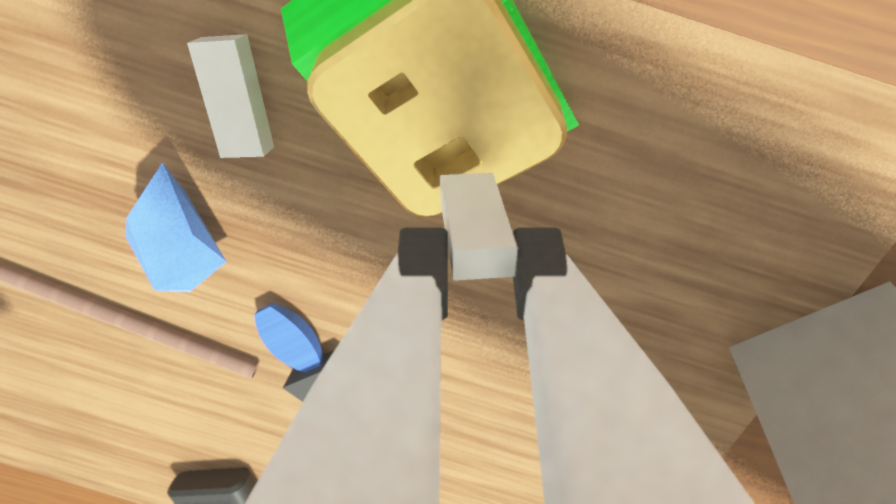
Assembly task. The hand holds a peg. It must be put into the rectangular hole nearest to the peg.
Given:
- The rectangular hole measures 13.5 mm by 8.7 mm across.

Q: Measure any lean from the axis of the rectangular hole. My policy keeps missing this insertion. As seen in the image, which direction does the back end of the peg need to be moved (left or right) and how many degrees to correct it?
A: Left, 6 degrees
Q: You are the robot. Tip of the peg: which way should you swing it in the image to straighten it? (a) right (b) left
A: a
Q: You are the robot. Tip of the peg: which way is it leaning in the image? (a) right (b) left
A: b
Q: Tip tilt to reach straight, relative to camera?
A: 6° toward the camera.
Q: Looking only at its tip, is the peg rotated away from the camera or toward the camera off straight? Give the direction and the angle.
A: Away from the camera, 6°
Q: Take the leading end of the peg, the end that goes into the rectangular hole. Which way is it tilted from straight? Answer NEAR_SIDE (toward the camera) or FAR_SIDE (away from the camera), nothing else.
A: FAR_SIDE
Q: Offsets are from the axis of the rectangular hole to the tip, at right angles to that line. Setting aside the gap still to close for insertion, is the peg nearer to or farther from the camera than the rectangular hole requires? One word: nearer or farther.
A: farther
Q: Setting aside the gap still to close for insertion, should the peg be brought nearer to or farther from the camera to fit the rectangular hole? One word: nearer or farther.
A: nearer
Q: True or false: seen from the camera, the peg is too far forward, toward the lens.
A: False
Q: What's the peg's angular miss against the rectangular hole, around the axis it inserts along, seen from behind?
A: 33 degrees clockwise
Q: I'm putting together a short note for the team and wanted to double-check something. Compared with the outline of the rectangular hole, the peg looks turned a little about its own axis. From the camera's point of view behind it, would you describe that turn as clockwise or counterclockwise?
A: Clockwise
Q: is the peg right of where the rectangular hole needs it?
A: yes
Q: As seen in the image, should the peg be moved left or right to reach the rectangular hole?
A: Left
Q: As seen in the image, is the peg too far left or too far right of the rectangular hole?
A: Too far right
